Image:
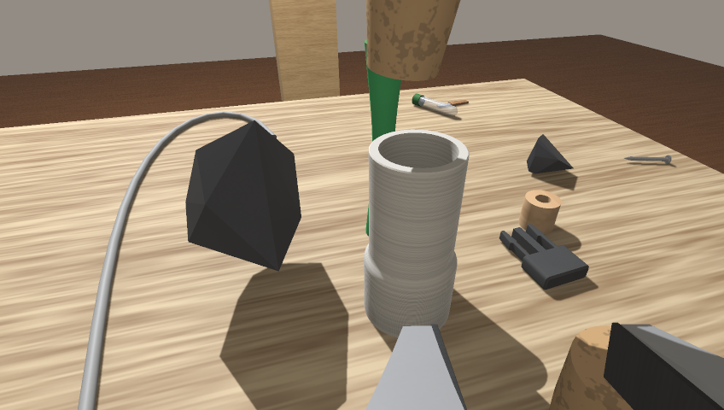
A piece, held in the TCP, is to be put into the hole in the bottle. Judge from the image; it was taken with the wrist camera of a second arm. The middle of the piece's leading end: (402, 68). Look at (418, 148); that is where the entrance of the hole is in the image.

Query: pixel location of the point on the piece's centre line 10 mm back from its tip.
(407, 36)
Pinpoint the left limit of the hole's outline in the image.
(378, 147)
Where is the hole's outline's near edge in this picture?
(418, 167)
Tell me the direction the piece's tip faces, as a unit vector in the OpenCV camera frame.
[-0.10, 0.79, 0.61]
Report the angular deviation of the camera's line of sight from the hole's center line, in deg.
65 degrees
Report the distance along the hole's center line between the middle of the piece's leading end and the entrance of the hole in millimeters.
26.3 mm
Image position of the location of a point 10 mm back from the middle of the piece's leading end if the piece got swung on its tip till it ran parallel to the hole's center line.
(403, 35)
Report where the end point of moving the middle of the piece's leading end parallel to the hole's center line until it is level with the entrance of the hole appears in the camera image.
(399, 141)
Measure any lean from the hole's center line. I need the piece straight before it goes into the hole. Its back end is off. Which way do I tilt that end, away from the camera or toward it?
Away from the camera.
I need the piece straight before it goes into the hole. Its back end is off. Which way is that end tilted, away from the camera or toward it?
Toward the camera.
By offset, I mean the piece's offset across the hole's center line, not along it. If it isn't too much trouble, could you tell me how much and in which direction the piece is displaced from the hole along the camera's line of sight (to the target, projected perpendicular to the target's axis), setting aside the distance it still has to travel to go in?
5.6 mm away from the camera
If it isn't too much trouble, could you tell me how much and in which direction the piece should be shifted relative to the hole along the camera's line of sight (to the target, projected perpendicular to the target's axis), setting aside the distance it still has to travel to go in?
5.6 mm toward the camera
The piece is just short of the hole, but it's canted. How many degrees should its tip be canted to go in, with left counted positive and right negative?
-6°
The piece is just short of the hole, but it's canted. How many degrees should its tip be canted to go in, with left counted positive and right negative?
-6°
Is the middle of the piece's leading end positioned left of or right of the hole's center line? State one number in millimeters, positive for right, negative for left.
-7.2
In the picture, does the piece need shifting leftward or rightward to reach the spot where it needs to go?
It needs shifting rightward.
